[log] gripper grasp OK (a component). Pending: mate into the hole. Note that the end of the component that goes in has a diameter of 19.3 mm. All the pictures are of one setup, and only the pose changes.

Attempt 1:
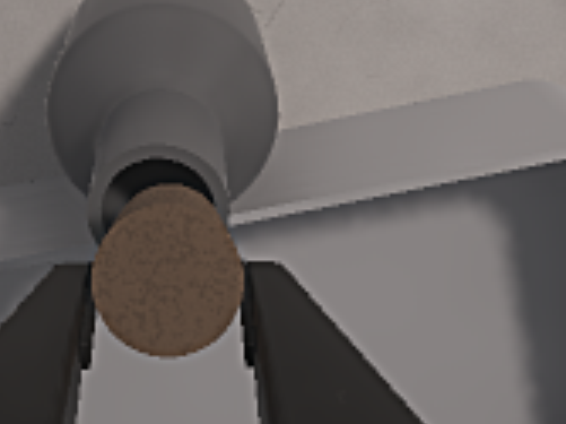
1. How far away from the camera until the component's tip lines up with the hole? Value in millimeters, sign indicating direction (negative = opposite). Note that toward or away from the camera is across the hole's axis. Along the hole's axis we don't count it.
0.3
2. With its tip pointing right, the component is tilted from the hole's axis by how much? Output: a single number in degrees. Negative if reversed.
1
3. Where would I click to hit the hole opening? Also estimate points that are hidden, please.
(158, 211)
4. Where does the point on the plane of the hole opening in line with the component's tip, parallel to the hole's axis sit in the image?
(169, 210)

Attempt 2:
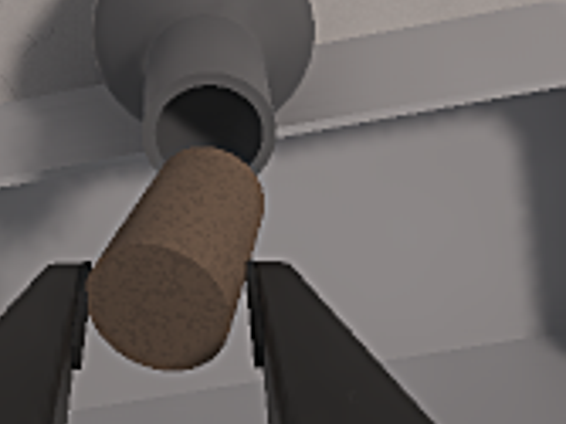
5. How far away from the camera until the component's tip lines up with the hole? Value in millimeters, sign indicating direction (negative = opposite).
1.9
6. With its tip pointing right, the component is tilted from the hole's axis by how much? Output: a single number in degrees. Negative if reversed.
16
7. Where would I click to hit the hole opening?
(208, 134)
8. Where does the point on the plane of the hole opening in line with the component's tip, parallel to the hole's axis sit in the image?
(205, 125)
